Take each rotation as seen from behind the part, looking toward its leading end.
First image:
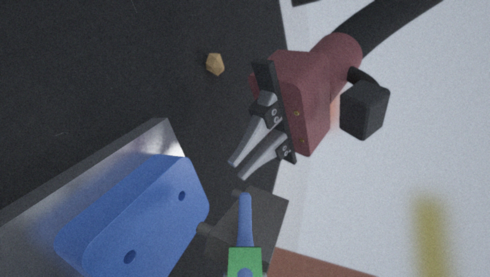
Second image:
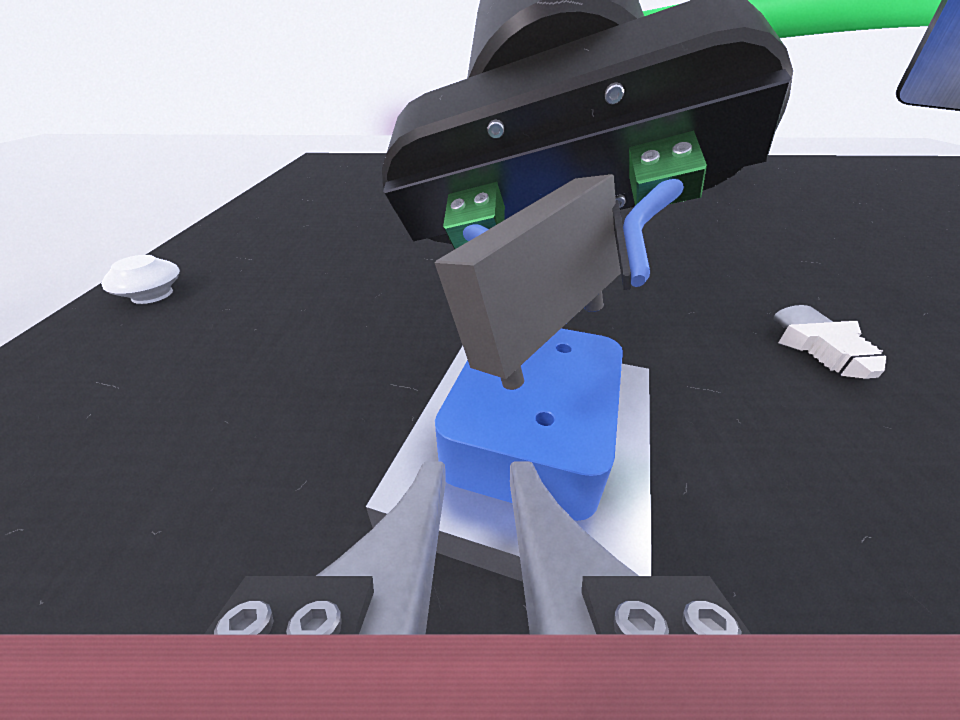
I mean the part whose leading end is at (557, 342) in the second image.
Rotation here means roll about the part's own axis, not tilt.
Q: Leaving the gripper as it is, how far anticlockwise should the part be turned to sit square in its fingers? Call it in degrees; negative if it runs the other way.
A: 32
